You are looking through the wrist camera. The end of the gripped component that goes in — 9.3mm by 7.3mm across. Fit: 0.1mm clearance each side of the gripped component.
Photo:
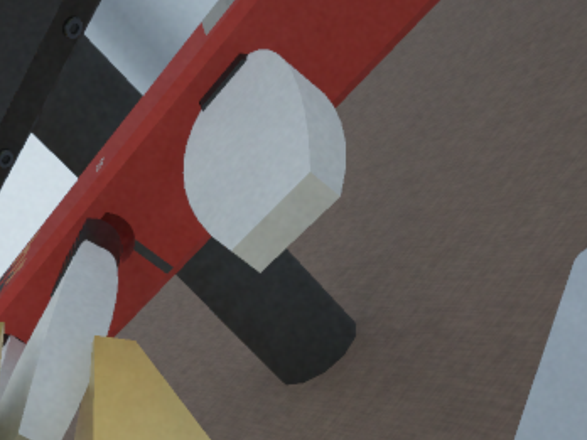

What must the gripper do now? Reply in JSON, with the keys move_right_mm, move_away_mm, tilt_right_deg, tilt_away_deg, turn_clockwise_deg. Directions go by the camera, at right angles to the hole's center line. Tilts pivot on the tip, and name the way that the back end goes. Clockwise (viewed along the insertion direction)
{"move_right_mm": 1.9, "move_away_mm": 1.6, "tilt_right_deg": 3, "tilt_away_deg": 4, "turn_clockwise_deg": 11}
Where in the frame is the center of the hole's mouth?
(104, 241)
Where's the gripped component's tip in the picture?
(91, 246)
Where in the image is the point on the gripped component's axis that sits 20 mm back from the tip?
(72, 302)
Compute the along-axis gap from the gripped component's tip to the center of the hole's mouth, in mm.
6.0
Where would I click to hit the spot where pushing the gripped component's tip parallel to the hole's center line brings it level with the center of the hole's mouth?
(93, 230)
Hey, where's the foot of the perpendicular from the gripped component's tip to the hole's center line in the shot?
(102, 257)
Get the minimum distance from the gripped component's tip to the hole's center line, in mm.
2.4
